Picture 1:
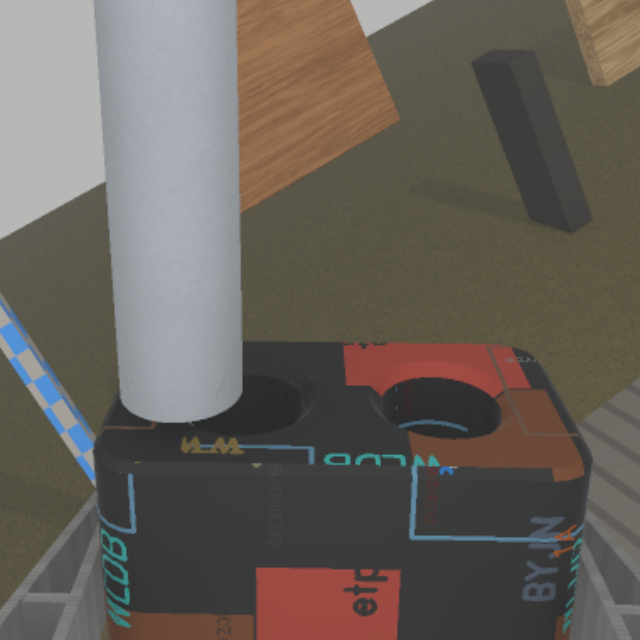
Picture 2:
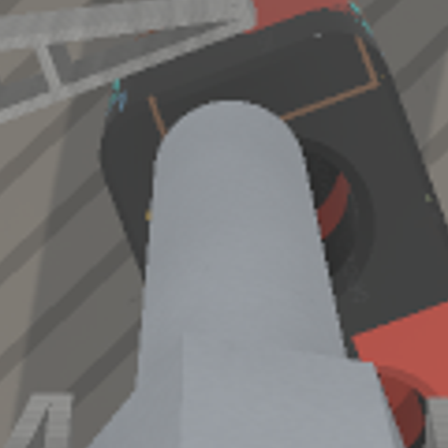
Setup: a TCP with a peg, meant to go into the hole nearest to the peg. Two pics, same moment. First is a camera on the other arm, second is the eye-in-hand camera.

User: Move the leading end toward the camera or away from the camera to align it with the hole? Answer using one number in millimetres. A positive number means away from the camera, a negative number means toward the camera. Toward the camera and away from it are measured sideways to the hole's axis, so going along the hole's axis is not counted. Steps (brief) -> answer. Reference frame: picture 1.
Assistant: Picture 1: leading end at (182, 388), hole at (244, 393)
Picture 2: leading end at (230, 175), hole at (283, 225)
Let g be the gap along the axis, d the offset away from picture 1's camera, and s the offset to the right in picture 1
s ≈ -8.7 mm
In picture 1 it looks 1.0 mm out along the axis: 0.86 g + 0.51 d + 0.02 s = 1.0
In picture 2 it looks -5.1 mm across the axis (right is positive): 0.94 d + 0.34 s = -5.1
Solving: g = 2.7 mm, d = -2.3 mm
Final answer: 2.3
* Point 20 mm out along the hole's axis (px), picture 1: (242, 265)
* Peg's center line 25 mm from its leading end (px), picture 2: (234, 249)
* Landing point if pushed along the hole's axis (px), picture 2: (229, 168)
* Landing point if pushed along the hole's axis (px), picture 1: (182, 405)
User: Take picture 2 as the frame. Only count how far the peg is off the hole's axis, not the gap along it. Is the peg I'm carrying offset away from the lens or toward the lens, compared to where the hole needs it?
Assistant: It's offset toward the lens.
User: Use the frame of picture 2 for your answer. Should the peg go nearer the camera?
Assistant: No
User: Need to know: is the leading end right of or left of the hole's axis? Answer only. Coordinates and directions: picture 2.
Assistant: Left
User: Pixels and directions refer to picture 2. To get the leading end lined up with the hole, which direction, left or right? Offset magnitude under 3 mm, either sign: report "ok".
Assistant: Right
